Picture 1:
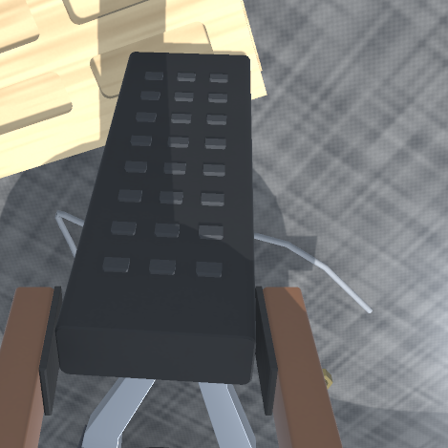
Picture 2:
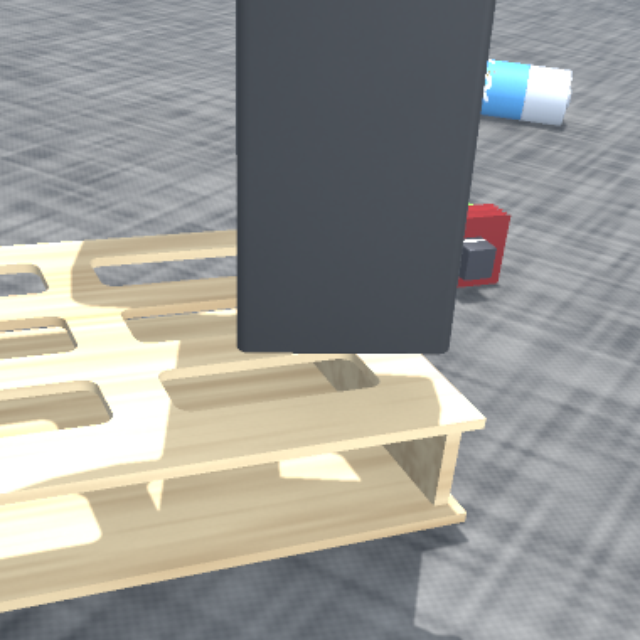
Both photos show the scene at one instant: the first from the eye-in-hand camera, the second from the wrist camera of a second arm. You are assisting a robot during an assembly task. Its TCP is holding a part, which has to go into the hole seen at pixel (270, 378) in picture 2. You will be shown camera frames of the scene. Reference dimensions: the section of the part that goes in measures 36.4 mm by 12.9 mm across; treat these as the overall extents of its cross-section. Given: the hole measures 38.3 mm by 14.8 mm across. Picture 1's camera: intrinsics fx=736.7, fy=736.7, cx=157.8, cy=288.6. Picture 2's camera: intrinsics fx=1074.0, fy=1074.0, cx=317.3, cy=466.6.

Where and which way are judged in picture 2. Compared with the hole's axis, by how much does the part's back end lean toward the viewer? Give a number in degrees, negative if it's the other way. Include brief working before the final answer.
Tip at (341, 335)
50 mm back along its center line: (360, 36)
If it were straight, that would be at (375, 32)
The difference has a component of 4.2 px toward the viewer
At about 1.46 px/mm, that's 4.2 / 1.46 = 2.9 mm
Its back end leans asin(2.9 / 50) = 3° that way, so its tip points away from the viewer
Final answer: 3

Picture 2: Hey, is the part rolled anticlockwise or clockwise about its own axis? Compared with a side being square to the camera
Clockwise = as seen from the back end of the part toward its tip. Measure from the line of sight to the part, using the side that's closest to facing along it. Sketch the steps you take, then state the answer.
Across its tip, its midline runs from (236, 334) to (444, 336)
Square to the camera, that would run from (237, 329) to (445, 342)
So it's rolled about 6° anticlockwise
Final answer: Anticlockwise

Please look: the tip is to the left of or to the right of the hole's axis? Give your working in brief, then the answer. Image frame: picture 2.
Tip at (341, 335), hole at (270, 378)
Gap along the axis ≈ 9.2 mm
Pushed straight in, it lands at (336, 381)
Its miss has a component of 65.5 px to the right
Scale that way ≈ 5.62 px/mm
Offset = 65.5 / 5.62 = 11.7 mm
Final answer: Right

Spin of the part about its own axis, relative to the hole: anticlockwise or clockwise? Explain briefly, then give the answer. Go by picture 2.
Across its tip, its midline runs from (236, 334) to (444, 336)
Matched to the hole, that would run from (242, 353) to (433, 319)
So it's rolled about 20° clockwise
Final answer: Clockwise
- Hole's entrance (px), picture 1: (151, 61)
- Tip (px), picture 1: (189, 73)
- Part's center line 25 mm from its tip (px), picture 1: (184, 112)
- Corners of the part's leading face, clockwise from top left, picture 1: (129, 50), (250, 54), (247, 94), (130, 90)
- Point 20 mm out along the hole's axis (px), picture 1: (149, 87)
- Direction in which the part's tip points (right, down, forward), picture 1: [0.08, -0.66, 0.75]
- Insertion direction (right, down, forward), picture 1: [0.04, -0.62, 0.78]
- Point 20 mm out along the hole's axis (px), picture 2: (278, 273)
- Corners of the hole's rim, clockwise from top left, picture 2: (154, 371), (350, 347), (385, 385), (179, 413)
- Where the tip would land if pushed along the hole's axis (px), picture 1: (189, 61)
